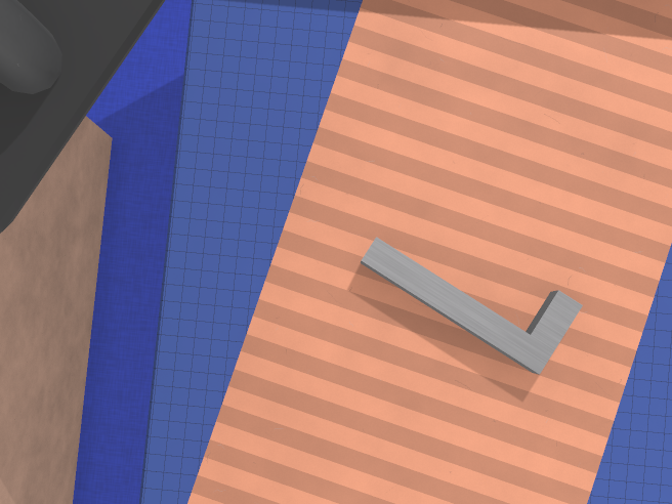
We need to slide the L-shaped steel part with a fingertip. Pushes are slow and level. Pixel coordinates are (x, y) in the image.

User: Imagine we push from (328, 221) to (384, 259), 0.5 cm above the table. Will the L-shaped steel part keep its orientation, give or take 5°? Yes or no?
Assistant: Yes
